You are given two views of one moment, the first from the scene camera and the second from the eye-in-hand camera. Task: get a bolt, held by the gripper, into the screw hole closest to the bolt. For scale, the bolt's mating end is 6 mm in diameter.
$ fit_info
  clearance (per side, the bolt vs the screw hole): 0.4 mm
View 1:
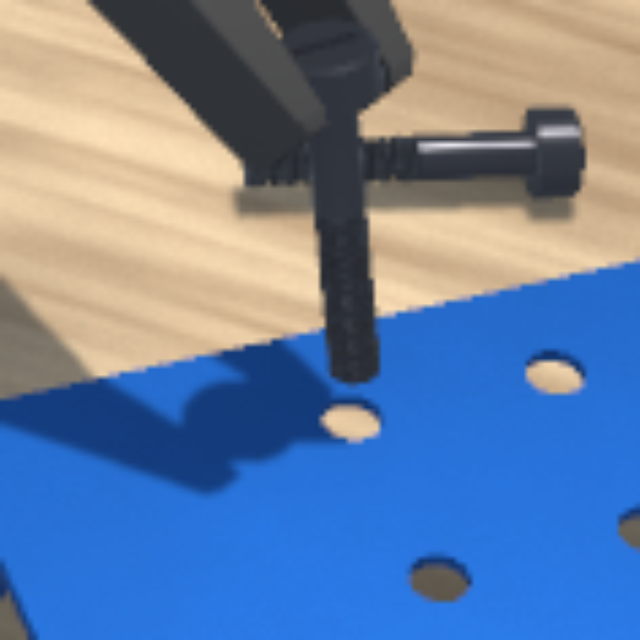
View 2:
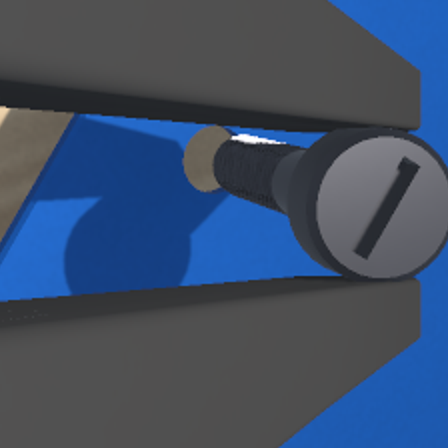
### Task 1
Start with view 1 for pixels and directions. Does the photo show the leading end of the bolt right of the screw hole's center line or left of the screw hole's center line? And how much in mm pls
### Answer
0 mm

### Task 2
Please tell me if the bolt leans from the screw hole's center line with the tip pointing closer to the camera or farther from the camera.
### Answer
Closer

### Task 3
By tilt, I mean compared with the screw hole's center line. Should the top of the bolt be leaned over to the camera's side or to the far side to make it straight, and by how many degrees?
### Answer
To the camera's side, 10 degrees.

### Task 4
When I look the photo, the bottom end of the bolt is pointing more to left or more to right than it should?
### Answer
right

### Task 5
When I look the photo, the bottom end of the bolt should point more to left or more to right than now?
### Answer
left
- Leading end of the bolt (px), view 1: x=354, y=370
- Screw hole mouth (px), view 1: x=352, y=417
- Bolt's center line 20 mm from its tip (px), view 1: x=340, y=218
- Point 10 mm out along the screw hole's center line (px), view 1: x=361, y=354
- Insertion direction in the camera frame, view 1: [-0.03, 0.74, 0.67]
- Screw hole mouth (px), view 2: x=214, y=159
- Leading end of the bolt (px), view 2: x=242, y=165
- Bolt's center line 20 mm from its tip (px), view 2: x=300, y=182
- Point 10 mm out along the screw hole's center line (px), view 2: x=264, y=172
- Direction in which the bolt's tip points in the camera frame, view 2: [-0.41, -0.10, 0.91]
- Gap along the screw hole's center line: 7 mm
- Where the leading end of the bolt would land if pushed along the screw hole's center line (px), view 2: x=208, y=157
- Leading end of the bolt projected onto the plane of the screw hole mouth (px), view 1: x=349, y=413
